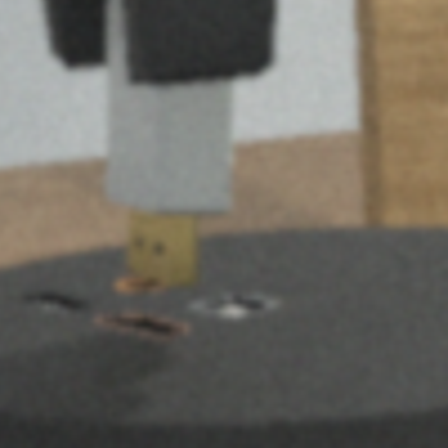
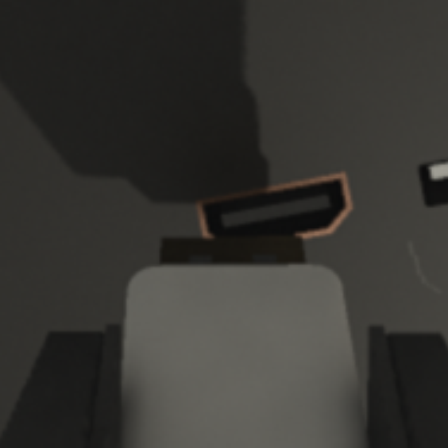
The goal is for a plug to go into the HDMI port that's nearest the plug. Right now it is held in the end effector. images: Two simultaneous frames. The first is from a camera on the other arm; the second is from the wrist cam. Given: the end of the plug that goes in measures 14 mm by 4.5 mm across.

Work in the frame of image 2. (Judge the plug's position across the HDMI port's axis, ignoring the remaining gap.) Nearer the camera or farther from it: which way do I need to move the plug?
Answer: Nearer the camera.
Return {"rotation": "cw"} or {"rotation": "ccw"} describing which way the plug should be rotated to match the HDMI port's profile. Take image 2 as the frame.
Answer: {"rotation": "ccw"}
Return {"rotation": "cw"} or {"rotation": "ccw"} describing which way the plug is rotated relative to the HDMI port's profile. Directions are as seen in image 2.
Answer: {"rotation": "cw"}
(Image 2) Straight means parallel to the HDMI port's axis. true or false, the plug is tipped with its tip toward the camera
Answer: true
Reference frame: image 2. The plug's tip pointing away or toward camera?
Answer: toward
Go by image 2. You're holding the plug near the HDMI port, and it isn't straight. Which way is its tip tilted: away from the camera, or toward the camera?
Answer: toward
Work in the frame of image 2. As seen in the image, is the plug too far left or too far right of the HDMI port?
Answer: Too far left
